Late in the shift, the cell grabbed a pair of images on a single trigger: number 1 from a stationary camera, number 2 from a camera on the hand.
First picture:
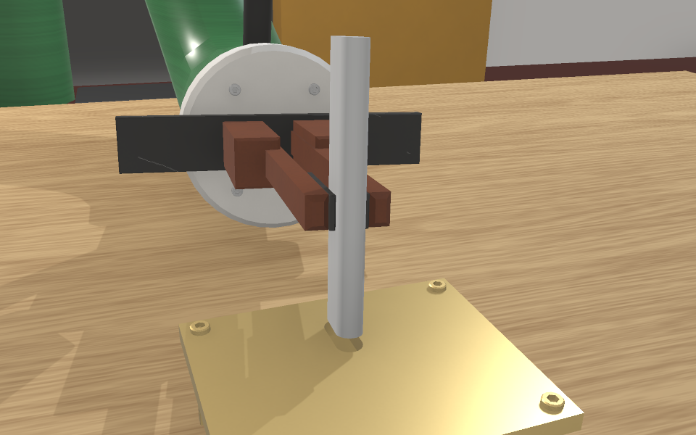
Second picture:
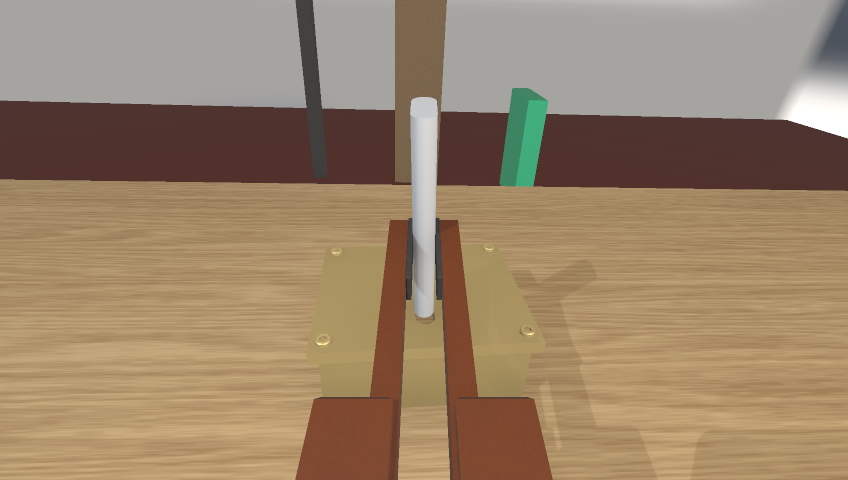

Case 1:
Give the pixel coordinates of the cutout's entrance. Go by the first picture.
[343, 335]

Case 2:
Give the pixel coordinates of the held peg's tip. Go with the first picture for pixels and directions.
[344, 325]

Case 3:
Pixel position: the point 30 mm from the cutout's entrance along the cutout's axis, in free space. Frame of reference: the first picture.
[345, 241]

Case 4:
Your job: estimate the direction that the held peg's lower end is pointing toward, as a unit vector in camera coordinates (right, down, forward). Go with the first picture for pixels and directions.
[-0.02, 0.96, 0.27]

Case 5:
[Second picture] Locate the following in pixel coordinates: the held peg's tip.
[423, 301]

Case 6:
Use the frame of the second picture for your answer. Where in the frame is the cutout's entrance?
[424, 309]

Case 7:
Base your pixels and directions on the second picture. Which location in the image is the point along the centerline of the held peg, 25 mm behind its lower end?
[423, 254]

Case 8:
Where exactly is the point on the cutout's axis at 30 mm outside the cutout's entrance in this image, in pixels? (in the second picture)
[426, 247]

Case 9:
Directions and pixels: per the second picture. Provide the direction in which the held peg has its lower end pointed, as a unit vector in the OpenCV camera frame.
[0.00, 0.79, 0.61]

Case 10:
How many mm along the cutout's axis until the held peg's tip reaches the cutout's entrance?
3.8 mm

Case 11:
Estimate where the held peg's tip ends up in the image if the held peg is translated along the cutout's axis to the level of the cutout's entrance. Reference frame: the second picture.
[423, 308]

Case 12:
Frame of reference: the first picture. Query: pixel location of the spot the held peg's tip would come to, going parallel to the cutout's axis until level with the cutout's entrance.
[344, 336]

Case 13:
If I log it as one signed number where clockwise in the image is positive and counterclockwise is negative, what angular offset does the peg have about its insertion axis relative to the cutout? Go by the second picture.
5.9°

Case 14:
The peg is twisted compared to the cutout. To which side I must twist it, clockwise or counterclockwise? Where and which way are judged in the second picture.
Counterclockwise

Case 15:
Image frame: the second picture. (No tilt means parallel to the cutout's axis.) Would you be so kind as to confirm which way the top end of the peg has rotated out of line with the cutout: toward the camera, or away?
Toward

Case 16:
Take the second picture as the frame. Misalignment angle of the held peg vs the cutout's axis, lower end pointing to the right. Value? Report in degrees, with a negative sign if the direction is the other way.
1.8

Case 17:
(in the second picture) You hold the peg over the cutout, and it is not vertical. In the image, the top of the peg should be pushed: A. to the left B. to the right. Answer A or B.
B
